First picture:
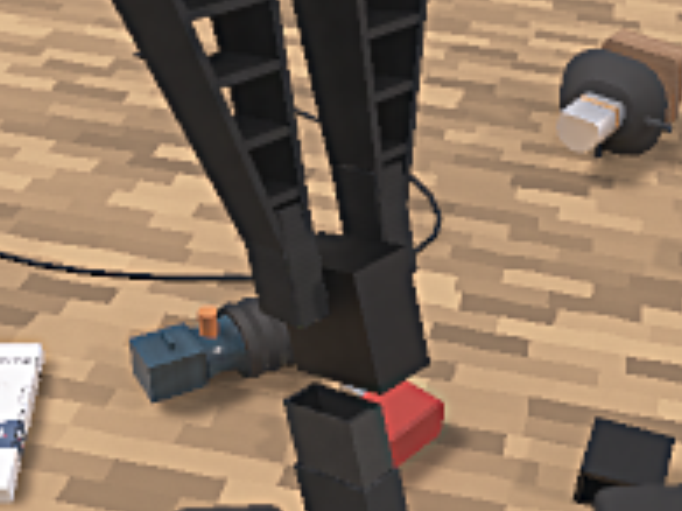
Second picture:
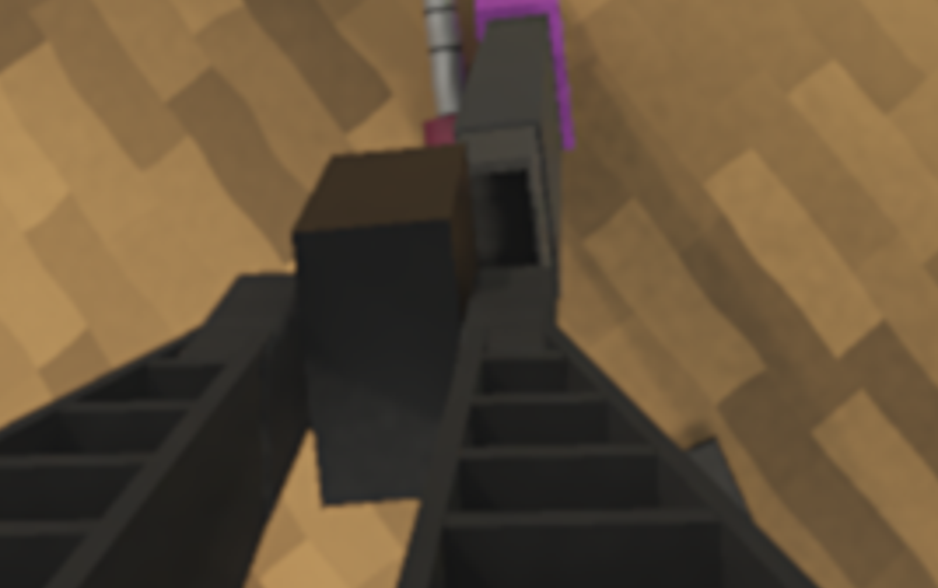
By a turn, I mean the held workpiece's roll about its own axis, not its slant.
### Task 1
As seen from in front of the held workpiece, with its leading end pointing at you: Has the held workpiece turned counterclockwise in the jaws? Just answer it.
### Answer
No
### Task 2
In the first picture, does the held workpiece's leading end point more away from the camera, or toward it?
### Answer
Away
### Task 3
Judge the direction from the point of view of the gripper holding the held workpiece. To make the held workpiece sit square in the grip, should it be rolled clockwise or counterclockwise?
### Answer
Clockwise
